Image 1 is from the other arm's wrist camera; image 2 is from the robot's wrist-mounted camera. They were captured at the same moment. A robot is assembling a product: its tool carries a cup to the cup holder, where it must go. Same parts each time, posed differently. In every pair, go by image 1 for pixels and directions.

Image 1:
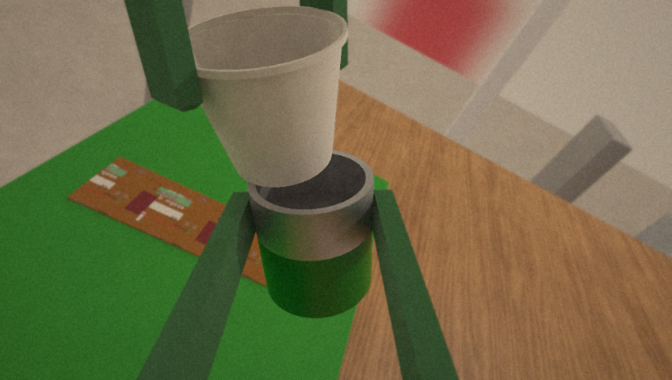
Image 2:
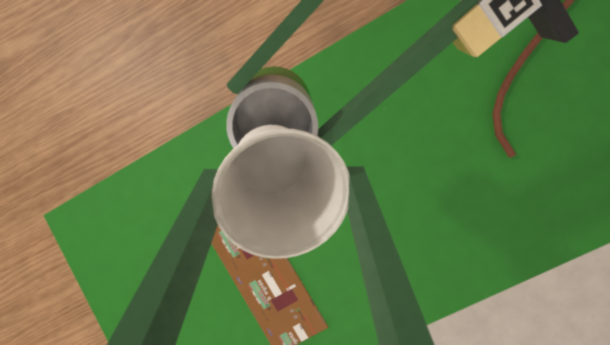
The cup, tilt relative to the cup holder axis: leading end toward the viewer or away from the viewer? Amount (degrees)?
9 deg away

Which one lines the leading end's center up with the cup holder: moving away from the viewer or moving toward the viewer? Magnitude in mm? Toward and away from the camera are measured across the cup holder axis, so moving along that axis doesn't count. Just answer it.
12 mm toward

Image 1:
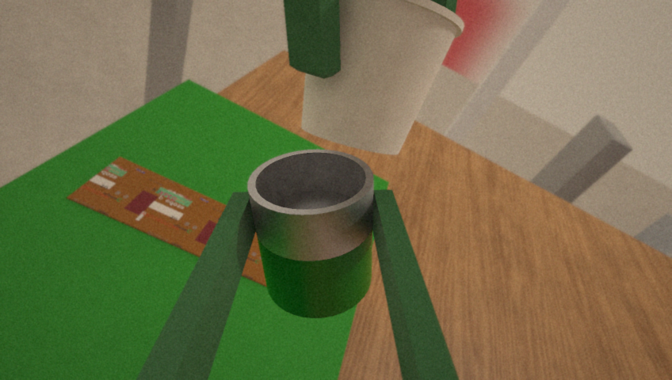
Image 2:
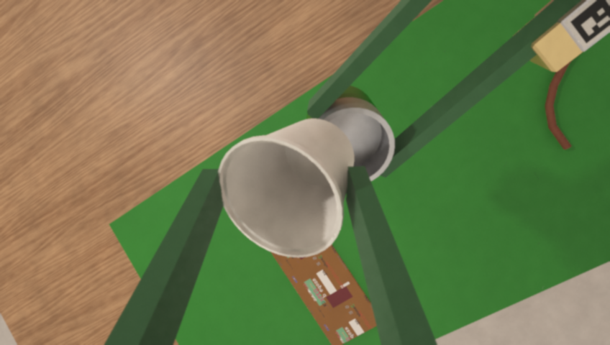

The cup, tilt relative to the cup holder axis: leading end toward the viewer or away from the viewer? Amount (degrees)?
17 deg toward

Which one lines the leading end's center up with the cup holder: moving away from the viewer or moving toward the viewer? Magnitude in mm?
10 mm toward

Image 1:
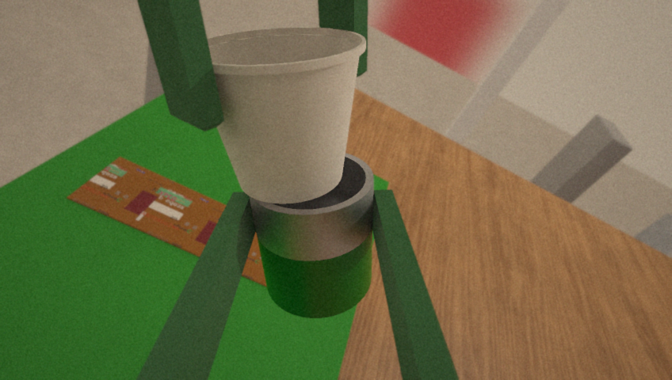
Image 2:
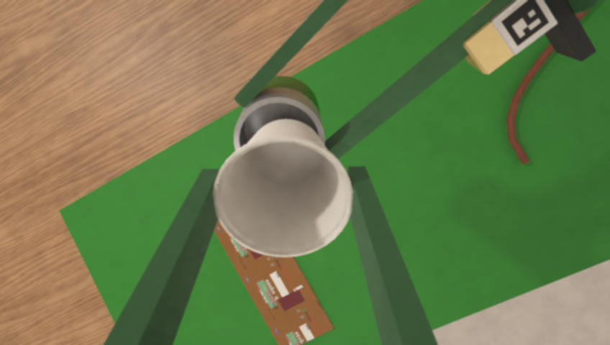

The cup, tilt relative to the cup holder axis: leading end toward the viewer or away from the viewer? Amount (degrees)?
0 deg

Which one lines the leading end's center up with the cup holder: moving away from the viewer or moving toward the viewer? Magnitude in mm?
3 mm toward

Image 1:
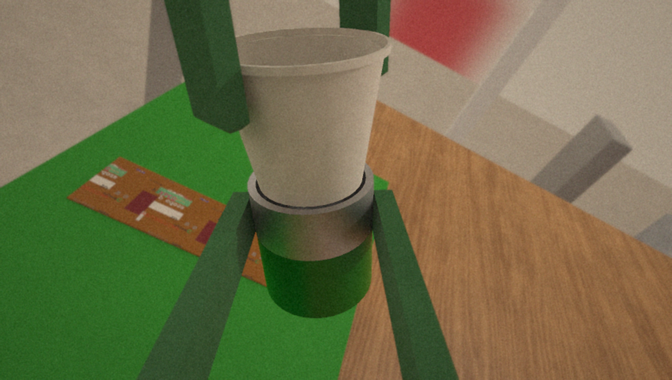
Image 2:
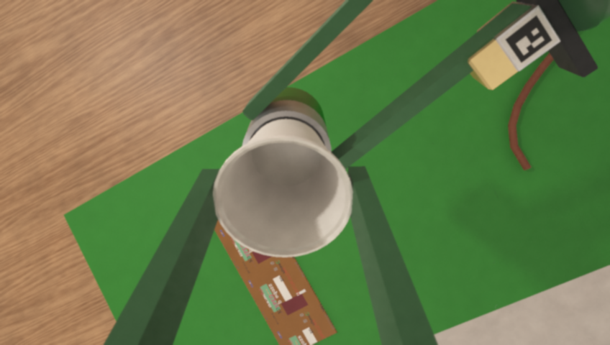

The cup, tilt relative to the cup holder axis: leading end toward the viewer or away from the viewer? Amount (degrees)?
0 deg

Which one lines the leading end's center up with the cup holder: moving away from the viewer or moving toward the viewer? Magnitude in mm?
0 mm

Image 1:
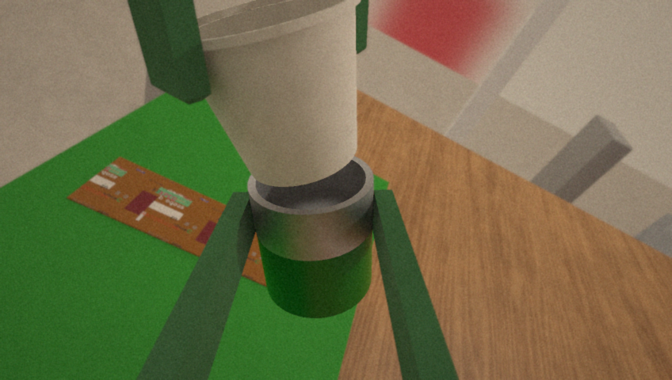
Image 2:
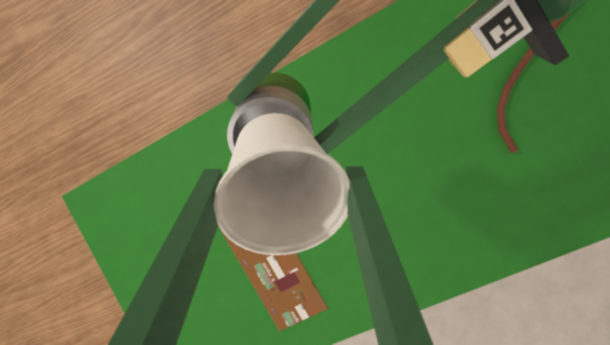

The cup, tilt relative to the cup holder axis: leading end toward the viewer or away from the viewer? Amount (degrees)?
2 deg away

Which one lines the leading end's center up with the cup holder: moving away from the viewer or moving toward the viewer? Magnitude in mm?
2 mm away

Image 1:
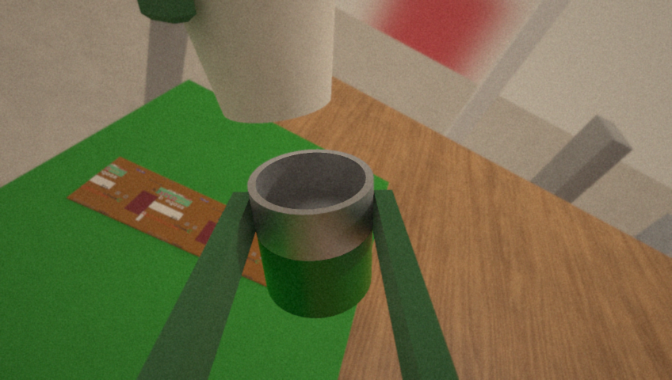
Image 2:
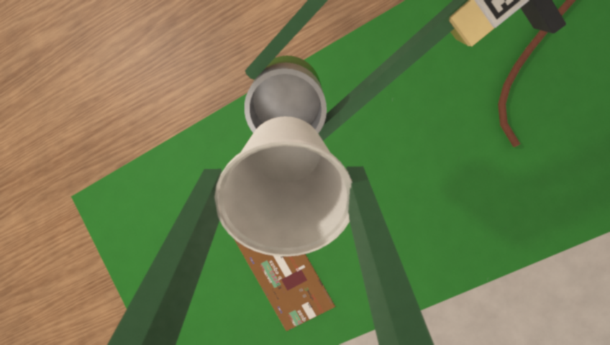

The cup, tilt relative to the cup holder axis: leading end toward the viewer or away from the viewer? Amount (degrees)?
2 deg toward

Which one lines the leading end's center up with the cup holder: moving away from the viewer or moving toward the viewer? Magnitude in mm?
10 mm toward
